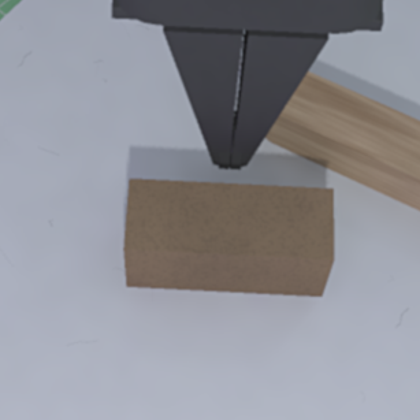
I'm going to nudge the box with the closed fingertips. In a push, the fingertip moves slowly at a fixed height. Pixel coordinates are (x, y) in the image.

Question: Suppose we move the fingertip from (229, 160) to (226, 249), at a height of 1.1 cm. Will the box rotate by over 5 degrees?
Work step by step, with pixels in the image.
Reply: In the image, it goes mostly down.
The center of mass is at (227, 238). Projected to the push's height, it's at (226, 247).
The push's line passes through the center of mass.
Pushing down, through the center of mass, slides it with almost no turn.
Answer: No
